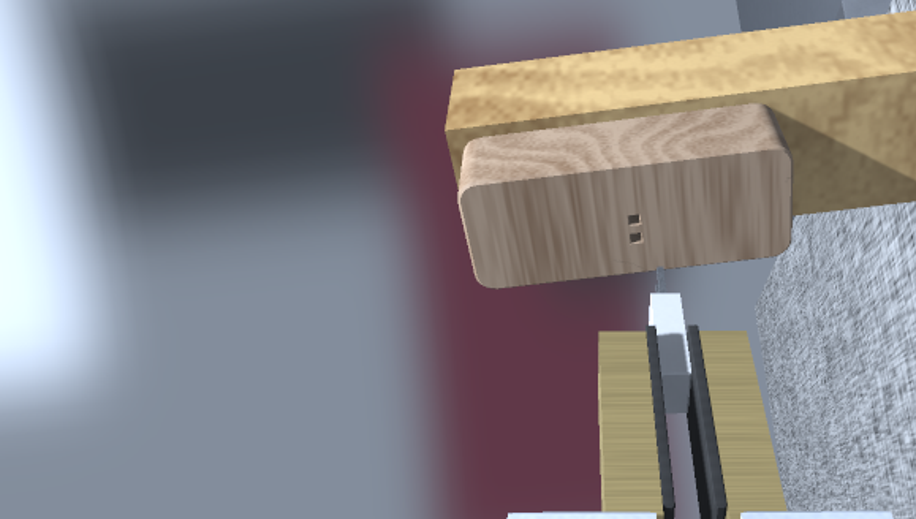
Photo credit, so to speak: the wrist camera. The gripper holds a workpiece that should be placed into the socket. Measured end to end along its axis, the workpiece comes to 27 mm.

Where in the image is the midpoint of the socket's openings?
(635, 229)

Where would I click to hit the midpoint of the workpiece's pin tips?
(659, 278)

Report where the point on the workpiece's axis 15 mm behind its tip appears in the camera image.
(667, 338)

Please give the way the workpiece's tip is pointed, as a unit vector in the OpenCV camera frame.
[0.00, -0.60, 0.80]

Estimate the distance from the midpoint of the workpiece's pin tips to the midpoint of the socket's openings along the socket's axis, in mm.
1.6 mm

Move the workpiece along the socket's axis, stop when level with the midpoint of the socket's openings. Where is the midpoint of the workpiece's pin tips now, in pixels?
(658, 272)

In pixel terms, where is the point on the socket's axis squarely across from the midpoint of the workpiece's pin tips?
(636, 235)

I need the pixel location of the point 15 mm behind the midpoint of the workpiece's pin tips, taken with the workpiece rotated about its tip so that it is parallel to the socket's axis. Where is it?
(669, 338)

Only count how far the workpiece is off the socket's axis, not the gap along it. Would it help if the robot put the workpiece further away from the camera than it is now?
No

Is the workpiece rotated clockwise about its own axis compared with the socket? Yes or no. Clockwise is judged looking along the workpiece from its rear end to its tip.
yes

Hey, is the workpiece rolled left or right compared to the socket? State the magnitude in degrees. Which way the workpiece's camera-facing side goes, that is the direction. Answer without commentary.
right, 7°

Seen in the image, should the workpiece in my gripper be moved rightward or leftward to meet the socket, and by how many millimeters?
Leftward, 2.6 mm

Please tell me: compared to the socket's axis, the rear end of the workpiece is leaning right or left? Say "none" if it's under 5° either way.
none

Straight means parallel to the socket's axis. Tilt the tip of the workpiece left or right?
Left

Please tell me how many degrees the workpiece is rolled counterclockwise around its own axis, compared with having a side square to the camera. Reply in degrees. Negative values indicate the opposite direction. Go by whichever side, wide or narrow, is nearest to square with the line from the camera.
-8

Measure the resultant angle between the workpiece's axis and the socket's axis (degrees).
2°
